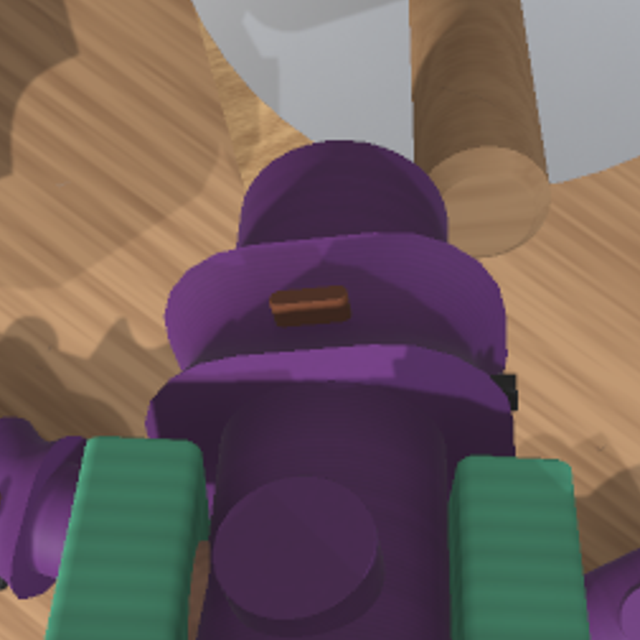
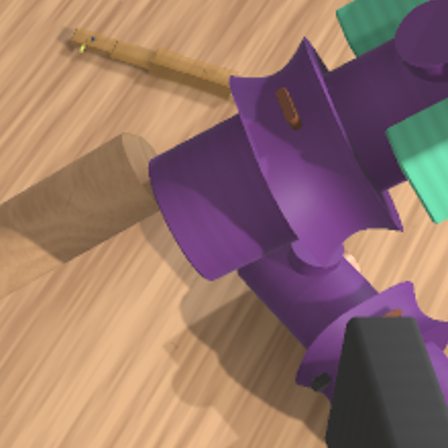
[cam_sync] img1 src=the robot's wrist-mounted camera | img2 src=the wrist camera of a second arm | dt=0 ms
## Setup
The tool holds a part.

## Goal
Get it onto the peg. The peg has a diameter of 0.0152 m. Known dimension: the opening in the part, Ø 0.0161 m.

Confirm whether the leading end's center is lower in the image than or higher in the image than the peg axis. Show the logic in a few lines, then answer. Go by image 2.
Leading end at (181, 220), peg at (154, 164)
Gap along the axis ≈ 1.9 mm
Pushed straight on, it lands at (171, 225)
Its miss has a component of 62.0 px toward the bottom of the picture
Scale that way ≈ 5.82 px/mm
Offset = 62.0 / 5.82 = 10.7 mm
Final answer: Lower
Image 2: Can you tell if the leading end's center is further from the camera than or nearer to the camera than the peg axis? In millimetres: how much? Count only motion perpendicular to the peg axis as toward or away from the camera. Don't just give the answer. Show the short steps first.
Image 2: leading end at (181, 220), peg at (154, 164)
Image 1: leading end at (344, 226), peg at (484, 217)
Let g be the gap along the axis, d the offset away from image 2's camera, and s the offset downward in image 2
s ≈ 10.7 mm
In image 2 it looks -0.8 mm out along the axis: 0.97 g + 0.22 d = -0.8
In image 1 it looks -15.3 mm across the axis (right is positive): 0.6 d - 0.8 s = -15.3
Solving: g = 1.7 mm, d = -11.2 mm
Final answer: 11.2 mm nearer
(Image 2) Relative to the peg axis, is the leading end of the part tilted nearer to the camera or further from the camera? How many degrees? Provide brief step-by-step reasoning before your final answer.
If it were straight, the part would be seen about 77° from end-on
It's seen about 78° from end-on
Its tail end leans 78 - 77 = 1° further from the camera, so its leading end points nearer to the camera
Final answer: 1 deg nearer
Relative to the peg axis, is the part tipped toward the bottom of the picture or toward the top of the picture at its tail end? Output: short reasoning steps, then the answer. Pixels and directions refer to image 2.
Leading end at (181, 220)
30 mm back along its center line: (345, 137)
If it were straight, that would be at (342, 131)
The difference has a component of 6.6 px toward the bottom of the picture
At about 6.24 px/mm, that's 6.6 / 6.24 = 1.1 mm
Its tail end leans asin(1.1 / 30) = 2° that way, so its leading end points toward the top of the picture
Final answer: Down
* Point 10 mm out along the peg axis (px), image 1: (489, 278)
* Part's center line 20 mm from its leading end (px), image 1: (337, 363)
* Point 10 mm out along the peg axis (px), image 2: (204, 135)
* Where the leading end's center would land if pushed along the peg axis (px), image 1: (344, 216)
